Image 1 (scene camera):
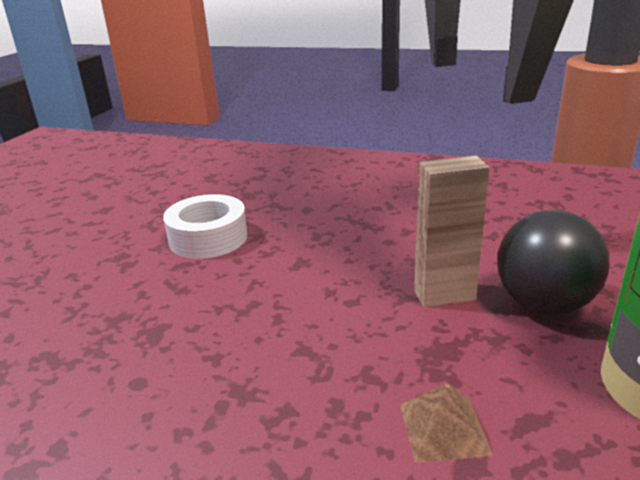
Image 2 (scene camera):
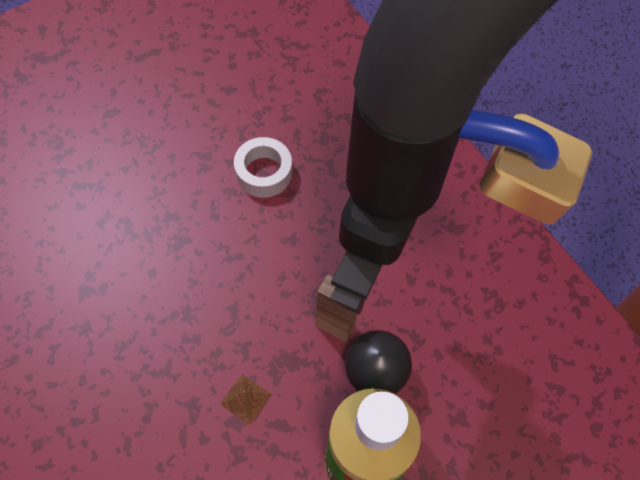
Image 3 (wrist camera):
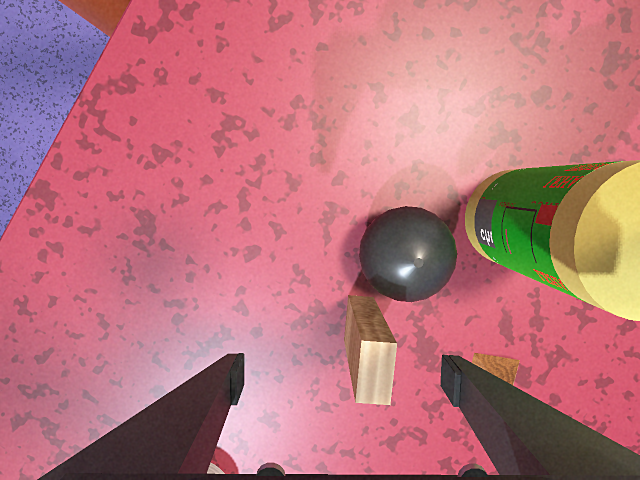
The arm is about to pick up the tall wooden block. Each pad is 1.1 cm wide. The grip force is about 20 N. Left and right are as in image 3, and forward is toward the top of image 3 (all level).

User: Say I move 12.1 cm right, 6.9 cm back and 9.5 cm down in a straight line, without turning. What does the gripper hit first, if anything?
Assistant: The tall wooden block
